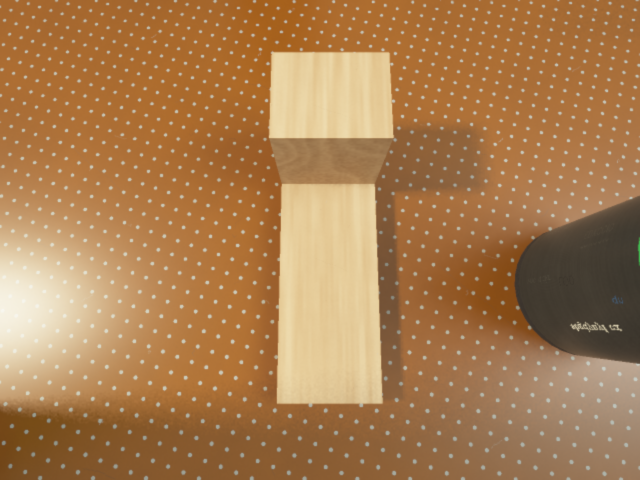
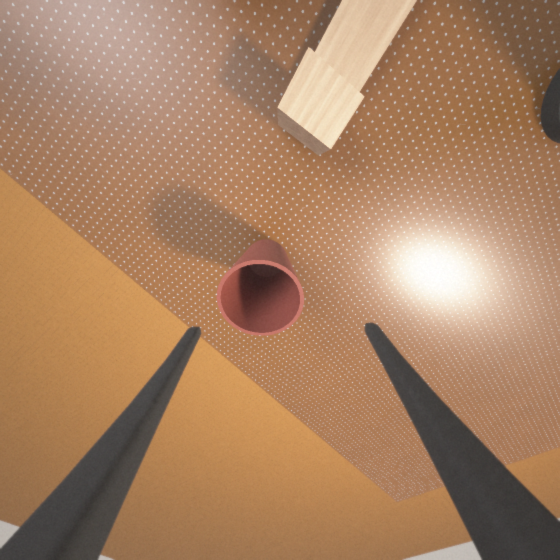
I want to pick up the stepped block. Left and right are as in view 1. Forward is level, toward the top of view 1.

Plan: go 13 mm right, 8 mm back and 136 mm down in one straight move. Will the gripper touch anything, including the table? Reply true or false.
false
